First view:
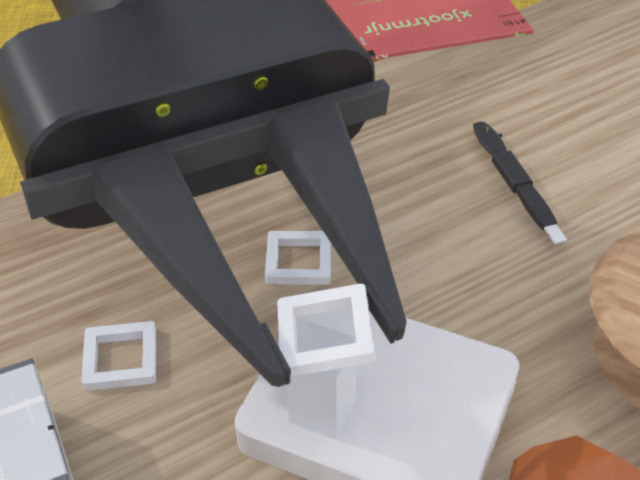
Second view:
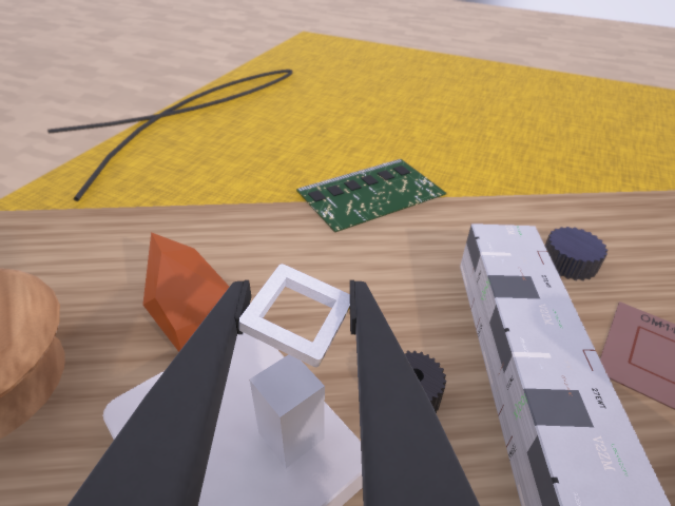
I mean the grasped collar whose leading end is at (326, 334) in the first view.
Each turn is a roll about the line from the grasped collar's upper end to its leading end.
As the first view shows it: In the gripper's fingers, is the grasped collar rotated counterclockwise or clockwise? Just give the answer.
Clockwise

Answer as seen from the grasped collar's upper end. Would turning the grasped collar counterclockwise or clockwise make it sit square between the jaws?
Counterclockwise

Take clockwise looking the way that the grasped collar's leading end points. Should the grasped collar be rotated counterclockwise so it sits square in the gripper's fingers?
Yes

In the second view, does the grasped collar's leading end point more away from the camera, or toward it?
Away

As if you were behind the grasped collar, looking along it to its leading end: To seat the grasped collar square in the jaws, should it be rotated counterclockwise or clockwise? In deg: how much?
Counterclockwise, 23.2 degrees
